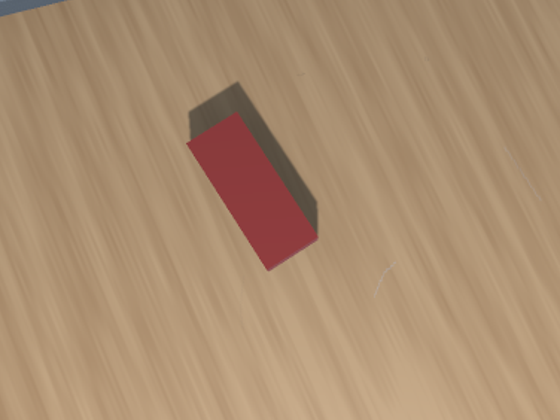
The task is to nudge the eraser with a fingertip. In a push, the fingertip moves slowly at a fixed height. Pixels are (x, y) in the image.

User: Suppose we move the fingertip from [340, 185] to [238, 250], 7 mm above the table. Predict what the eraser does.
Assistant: It slides, and turns clockwise by about 55° (seen from above).
